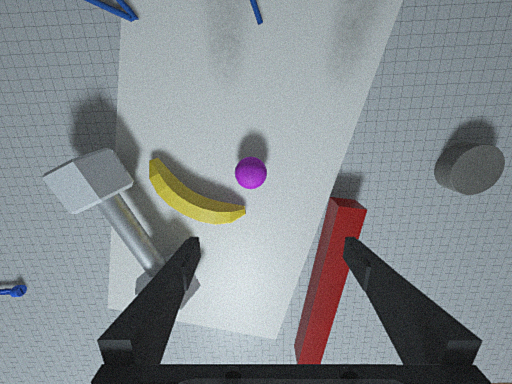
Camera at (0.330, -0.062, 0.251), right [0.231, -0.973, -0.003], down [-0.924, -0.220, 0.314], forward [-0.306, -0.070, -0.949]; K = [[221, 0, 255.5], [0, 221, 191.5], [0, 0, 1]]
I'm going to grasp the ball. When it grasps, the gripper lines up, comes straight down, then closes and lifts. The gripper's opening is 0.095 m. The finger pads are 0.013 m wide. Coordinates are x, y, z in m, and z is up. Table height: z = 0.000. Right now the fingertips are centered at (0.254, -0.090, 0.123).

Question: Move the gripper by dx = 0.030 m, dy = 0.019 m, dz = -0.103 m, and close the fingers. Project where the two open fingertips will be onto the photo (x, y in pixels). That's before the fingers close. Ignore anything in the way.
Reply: (210, 165) and (300, 165)

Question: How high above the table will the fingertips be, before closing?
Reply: 0.020 m

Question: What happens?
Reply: It's held firmly, and lifts cleanly.

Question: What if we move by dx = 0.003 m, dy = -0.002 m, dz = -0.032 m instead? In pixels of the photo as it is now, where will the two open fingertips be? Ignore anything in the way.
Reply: (212, 222) and (332, 222)

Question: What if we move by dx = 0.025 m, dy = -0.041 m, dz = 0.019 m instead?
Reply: (271, 243) and (440, 243)

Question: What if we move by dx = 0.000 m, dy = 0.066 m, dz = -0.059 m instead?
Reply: (143, 196) and (249, 196)

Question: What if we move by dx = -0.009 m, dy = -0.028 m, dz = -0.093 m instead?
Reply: (245, 212) and (333, 212)

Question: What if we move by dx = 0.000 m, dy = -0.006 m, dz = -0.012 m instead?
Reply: (212, 239) and (345, 239)

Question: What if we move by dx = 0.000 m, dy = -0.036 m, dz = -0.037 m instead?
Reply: (253, 231) and (367, 231)

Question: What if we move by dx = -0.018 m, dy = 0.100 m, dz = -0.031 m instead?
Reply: (81, 219) and (201, 219)

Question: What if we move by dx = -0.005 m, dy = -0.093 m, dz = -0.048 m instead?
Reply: (313, 243) and (418, 243)
